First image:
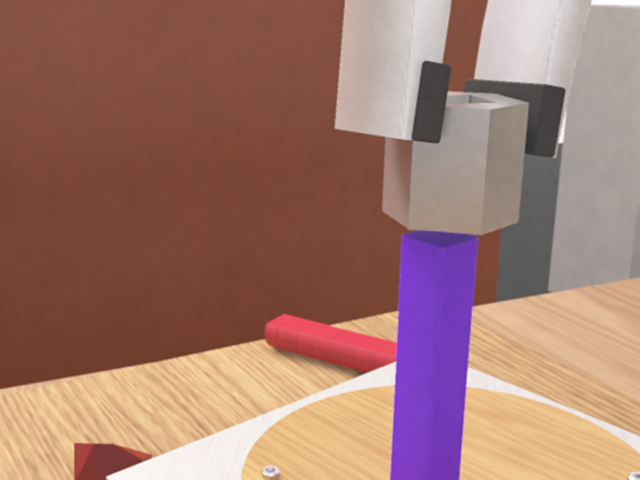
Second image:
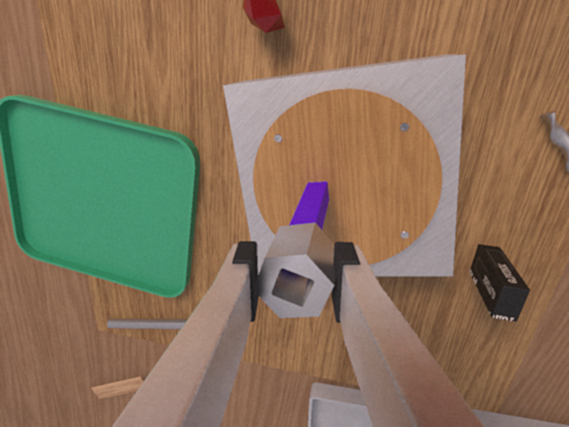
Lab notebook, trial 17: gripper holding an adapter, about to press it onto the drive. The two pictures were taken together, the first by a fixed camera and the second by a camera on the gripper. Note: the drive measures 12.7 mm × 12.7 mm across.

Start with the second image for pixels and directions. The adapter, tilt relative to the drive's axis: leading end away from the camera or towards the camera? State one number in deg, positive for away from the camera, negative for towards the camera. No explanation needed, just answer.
0

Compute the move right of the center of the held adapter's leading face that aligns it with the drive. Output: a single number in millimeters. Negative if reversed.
-2

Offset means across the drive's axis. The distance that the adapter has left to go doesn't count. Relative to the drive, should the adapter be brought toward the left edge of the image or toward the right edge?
It should be brought toward the left edge.

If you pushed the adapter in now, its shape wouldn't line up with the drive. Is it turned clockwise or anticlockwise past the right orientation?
It's turned clockwise past it.
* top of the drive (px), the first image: (439, 236)
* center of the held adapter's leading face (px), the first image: (449, 217)
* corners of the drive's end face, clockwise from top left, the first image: (400, 235), (436, 225), (479, 237), (443, 248)
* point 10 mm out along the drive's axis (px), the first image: (442, 193)
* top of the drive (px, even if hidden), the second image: (300, 245)
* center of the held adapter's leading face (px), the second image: (303, 252)
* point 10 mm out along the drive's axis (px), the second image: (296, 256)
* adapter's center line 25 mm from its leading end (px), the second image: (293, 285)
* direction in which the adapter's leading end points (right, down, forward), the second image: [0.20, -0.40, 0.90]
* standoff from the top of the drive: 4 mm
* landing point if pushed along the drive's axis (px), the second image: (304, 247)
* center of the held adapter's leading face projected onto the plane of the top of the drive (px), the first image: (448, 236)
